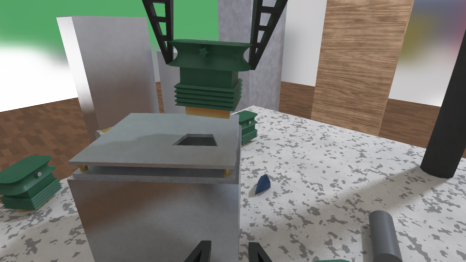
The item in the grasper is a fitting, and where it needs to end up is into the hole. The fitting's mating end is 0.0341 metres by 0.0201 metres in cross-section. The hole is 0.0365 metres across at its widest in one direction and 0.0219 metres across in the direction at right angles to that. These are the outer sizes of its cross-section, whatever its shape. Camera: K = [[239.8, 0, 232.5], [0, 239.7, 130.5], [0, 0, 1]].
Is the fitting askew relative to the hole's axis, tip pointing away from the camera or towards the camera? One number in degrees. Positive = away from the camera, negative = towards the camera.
0
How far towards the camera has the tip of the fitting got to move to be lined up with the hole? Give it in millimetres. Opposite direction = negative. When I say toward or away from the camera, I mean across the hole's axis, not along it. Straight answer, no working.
1.1
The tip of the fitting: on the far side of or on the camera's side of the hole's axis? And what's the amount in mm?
far side, 1.1 mm
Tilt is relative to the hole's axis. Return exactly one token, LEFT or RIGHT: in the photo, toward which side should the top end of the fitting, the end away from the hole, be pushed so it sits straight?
LEFT
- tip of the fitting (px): [210, 112]
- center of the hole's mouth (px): [197, 139]
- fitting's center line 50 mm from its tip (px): [211, 46]
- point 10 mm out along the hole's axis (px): [196, 128]
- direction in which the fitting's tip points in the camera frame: [-0.05, 0.91, 0.41]
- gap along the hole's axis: 22.2 mm
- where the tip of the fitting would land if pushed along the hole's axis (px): [211, 138]
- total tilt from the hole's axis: 3 degrees
